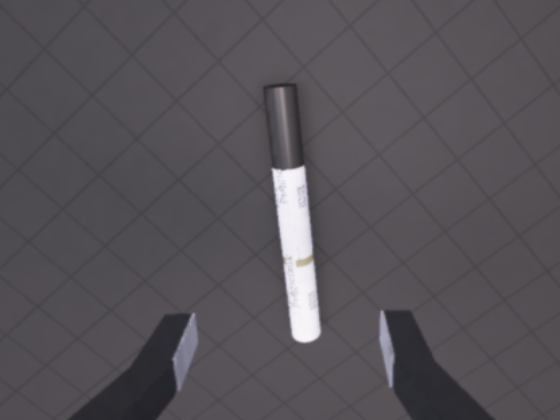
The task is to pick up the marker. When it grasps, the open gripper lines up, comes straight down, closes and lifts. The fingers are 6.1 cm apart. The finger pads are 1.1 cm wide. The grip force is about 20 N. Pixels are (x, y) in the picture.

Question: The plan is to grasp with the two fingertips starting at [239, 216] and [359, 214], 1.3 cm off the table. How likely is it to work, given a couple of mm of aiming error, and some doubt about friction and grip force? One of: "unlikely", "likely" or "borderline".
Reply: unlikely
